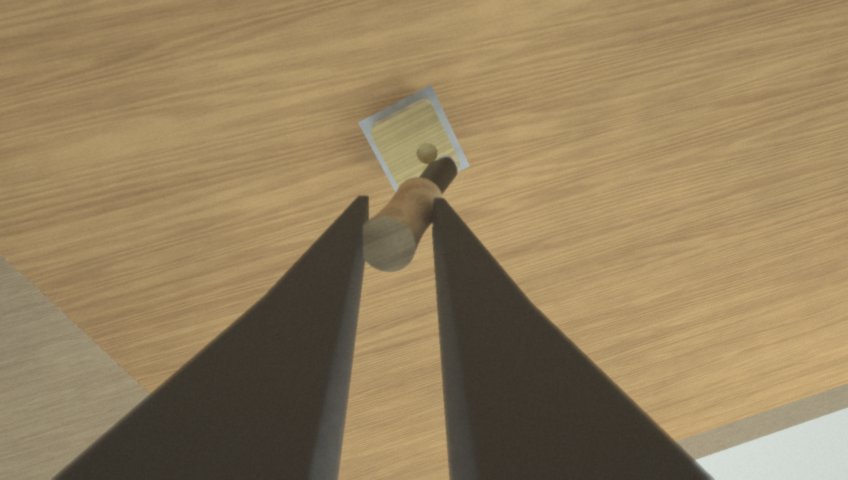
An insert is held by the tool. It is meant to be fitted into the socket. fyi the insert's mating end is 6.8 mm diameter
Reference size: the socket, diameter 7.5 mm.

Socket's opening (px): [427, 153]
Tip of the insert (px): [445, 165]
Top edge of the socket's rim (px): [427, 143]
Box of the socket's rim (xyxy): [416, 143, 437, 163]
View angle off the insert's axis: 17.5°
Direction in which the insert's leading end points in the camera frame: [0.22, -0.36, 0.91]
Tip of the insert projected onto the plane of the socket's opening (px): [438, 146]
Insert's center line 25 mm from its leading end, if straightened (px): [454, 189]
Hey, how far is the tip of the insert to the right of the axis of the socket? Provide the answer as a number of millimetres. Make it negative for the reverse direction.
4
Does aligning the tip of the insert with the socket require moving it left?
Yes
